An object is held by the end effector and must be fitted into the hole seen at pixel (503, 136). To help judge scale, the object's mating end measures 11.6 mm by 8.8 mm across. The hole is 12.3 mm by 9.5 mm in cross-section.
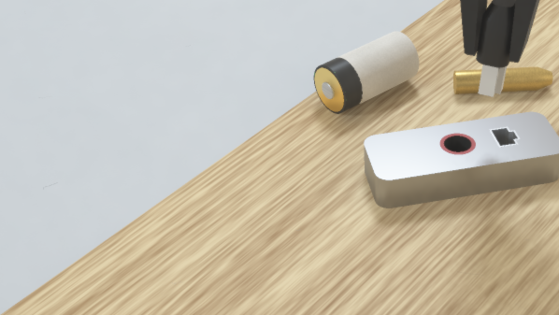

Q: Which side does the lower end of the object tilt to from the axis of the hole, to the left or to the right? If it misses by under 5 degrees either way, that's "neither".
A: neither
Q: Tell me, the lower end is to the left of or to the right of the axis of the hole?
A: Left
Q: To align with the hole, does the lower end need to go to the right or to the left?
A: Right
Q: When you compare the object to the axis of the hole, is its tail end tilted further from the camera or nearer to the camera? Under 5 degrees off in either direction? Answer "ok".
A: ok
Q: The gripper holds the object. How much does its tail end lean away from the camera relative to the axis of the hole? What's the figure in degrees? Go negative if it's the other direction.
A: +1
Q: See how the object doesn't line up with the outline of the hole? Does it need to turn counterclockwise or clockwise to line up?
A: counterclockwise
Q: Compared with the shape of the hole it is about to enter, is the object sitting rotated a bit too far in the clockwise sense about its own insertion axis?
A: Yes
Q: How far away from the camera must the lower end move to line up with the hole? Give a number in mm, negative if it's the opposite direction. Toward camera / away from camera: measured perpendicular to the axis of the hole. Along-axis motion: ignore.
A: +4.1
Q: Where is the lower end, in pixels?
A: (488,88)
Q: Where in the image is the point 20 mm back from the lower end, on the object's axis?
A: (496,47)
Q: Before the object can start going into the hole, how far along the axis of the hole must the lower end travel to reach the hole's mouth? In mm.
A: 27.3 mm
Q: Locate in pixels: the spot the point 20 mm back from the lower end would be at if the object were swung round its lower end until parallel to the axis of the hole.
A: (493,47)
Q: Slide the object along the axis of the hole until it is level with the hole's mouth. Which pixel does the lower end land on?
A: (483,140)
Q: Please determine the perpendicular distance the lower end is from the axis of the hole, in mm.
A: 9.5
